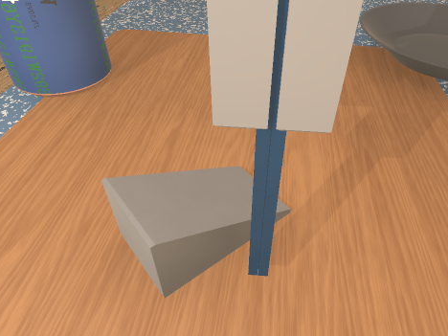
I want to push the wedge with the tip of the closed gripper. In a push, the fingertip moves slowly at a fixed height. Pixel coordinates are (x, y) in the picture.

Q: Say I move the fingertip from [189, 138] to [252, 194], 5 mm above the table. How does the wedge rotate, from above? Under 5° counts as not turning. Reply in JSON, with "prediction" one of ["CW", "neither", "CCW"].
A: {"prediction": "CW"}
